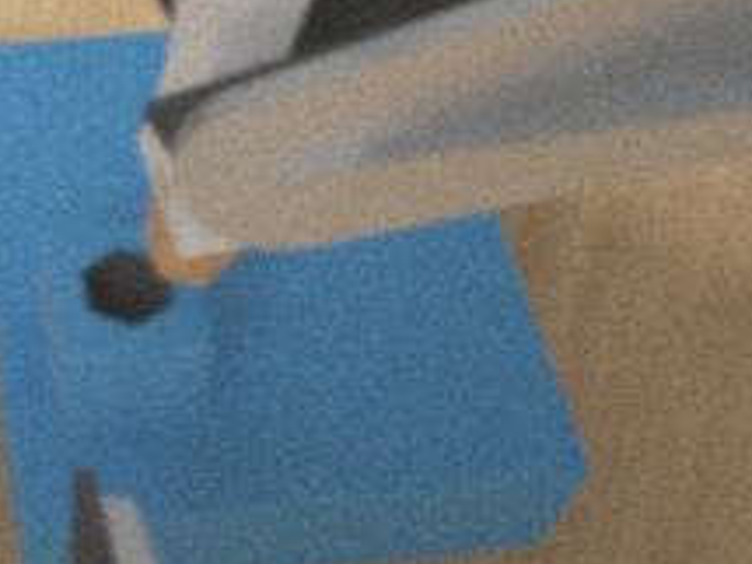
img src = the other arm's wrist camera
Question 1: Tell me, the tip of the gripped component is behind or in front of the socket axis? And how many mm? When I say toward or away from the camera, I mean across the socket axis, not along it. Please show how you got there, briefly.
Lower end at [189, 254], socket at [127, 286]
Gap along the axis ≈ 4.9 mm
Pushed straight in, it lands at [184, 281]
Its miss has a component of 13.7 px away from the viewer
Scale that way ≈ 7.38 px/mm
Offset = 13.7 / 7.38 = 1.9 mm
Final answer: behind, 1.9 mm
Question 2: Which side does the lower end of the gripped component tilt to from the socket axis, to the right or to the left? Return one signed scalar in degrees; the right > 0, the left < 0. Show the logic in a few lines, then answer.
Lower end at [189, 254]
30 mm back along its center line: [225, 50]
If it were straight, that would be at [225, 50]
The difference has a component of 0.0 px to the right
At about 11.16 px/mm, that's 0.0 / 11.16 = 0.0 mm
Its upper end leans asin(0.0 / 30) = 0° that way
Final answer: 0
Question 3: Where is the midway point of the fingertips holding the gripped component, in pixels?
[191, 114]
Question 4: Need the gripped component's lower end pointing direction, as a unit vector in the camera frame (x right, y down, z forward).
[-0.03, 0.53, 0.85]
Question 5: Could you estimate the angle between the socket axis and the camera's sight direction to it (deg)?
36°
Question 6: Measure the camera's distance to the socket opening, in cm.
16.4 cm
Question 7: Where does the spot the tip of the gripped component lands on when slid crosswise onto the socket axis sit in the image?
[131, 259]
